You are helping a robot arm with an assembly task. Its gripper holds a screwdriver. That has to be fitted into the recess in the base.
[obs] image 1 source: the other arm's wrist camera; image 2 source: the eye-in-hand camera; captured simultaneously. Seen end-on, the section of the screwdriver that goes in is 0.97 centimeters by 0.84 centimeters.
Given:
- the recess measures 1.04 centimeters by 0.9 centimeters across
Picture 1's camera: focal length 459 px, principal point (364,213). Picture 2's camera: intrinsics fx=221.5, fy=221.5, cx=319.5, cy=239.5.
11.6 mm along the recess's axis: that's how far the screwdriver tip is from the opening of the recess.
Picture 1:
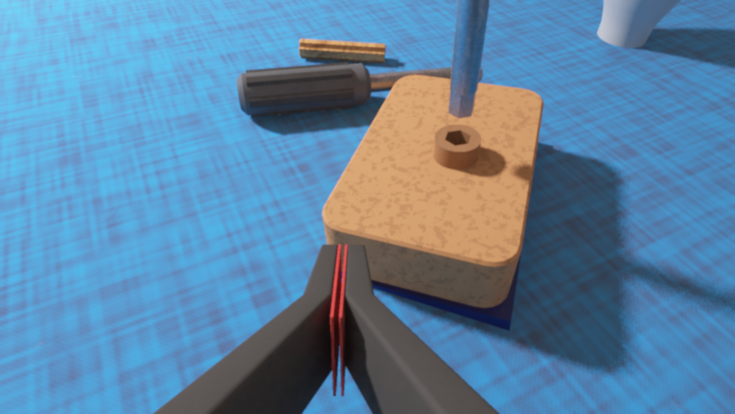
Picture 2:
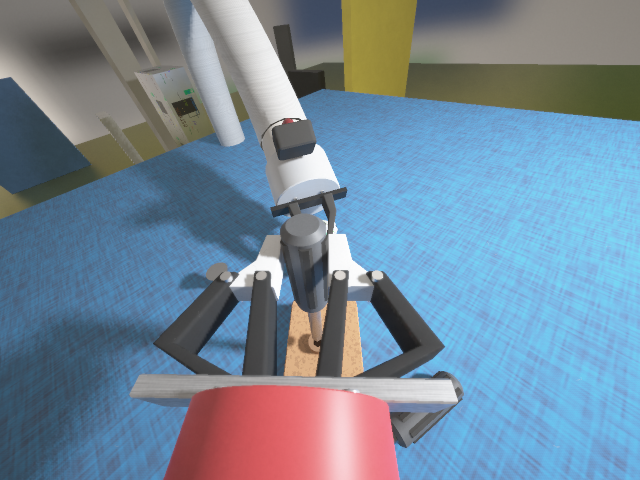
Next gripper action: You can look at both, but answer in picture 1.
It's lined up and straight, so slide it straight in.
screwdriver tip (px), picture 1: (460,112)
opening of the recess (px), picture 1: (457,137)
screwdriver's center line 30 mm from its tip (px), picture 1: (470,32)
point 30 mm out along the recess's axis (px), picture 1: (466,65)
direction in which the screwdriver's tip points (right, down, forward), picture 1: [0.05, 0.70, 0.71]
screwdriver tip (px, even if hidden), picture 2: (317,336)
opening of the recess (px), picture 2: (318,341)
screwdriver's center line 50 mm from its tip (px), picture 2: (313,309)
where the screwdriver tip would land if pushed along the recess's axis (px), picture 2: (318,341)
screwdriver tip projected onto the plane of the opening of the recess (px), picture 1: (457,138)
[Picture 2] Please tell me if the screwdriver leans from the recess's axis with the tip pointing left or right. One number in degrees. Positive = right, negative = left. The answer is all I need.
0
